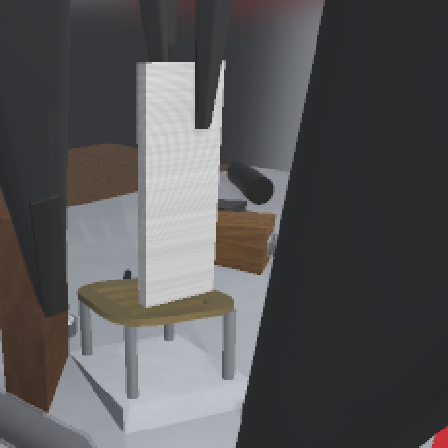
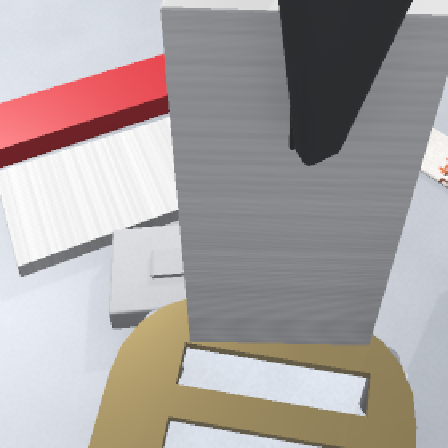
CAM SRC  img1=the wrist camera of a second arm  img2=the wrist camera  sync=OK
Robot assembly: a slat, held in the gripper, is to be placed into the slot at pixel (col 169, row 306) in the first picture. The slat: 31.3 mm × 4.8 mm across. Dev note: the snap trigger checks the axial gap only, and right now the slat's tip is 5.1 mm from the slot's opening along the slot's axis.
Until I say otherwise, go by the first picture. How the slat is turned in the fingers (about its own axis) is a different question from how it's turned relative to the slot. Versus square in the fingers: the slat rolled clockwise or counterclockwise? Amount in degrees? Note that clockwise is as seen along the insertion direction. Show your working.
Across its tip, its midline runs from [142, 306] to [209, 289]
Square in the fingers, that would run from [158, 311] to [193, 285]
So it's rolled about 29° clockwise
Answer: 29° clockwise
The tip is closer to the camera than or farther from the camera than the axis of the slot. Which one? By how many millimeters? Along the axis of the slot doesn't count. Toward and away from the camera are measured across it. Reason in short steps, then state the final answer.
The first picture: tip at [176, 297], slot at [169, 306]
The second picture: tip at [279, 330], slot at [273, 378]
Let g be the gap along the axis, d the offset away from the first picture's camera, and s the offset to the right in the first picture
s ≈ 3.0 mm
In the first picture it looks 3.2 mm out along the axis: 0.96 g + 0.27 d = 3.2
In the second picture it looks 7.8 mm out along the axis: 0.27 g - 0.78 d + 0.57 s = 7.8
Solving: g = 5.0 mm, d = -6.1 mm
Answer: 6.1 mm closer
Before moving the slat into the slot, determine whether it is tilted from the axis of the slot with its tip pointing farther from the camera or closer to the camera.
farther
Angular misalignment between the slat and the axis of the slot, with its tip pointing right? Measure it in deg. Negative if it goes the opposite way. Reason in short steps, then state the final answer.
Tip at [176, 297]
50 mm back along its center line: [180, 161]
If it were straight, that would be at [176, 160]
The difference has a component of 3.6 px right
At about 2.89 px/mm, that's 3.6 / 2.89 = 1.2 mm
Its rear end leans asin(1.2 / 50) = 1° that way, so its tip points left
Answer: -1
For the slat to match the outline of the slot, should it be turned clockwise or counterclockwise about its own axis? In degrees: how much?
9° clockwise
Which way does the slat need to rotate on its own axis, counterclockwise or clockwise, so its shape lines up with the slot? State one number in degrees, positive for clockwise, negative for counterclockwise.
9
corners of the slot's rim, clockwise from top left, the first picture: [126, 309], [202, 298], [211, 302], [133, 314]
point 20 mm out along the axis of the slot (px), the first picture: [168, 255]
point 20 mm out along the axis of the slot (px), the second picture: [273, 341]
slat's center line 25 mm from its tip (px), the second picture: [286, 260]
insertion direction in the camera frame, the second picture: [0.00, 0.64, 0.77]
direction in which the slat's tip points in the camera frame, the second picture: [-0.04, 0.71, 0.71]
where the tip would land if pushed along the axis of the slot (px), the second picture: [279, 339]
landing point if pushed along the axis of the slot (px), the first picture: [176, 310]
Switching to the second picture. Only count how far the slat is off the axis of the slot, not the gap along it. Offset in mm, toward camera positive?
-6.7 mm
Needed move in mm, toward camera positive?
6.7 mm
